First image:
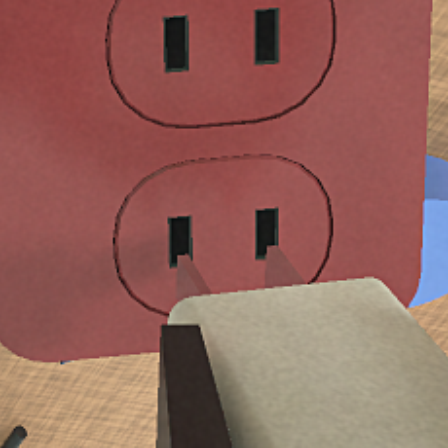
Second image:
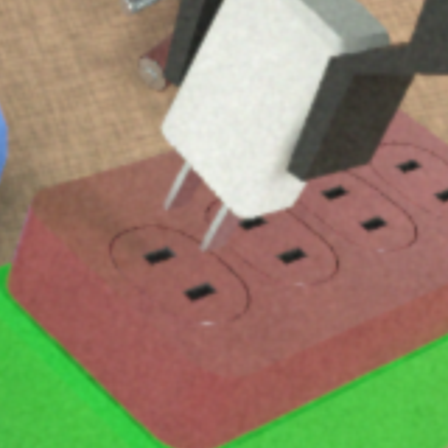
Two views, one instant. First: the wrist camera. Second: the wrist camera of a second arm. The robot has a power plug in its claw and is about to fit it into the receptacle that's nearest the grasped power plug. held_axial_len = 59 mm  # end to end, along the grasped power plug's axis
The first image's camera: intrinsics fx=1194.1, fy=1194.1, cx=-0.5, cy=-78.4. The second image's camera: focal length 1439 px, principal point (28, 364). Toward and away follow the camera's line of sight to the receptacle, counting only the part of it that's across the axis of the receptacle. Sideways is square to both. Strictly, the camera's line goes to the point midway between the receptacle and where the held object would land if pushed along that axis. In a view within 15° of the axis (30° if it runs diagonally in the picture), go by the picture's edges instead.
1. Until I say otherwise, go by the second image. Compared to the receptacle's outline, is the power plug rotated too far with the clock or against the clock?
with
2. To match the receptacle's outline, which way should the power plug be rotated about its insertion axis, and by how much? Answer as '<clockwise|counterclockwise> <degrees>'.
counterclockwise 3
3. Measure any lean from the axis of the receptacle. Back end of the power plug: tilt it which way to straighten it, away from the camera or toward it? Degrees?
Away from the camera, 3°
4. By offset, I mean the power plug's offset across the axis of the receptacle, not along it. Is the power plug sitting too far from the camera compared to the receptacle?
Yes
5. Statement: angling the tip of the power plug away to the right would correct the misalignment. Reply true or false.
true
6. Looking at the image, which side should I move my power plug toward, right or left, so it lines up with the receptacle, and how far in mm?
Right, 1.2 mm
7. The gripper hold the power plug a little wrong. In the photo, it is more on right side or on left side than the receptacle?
Left side
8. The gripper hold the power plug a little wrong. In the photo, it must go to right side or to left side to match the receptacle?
Right side
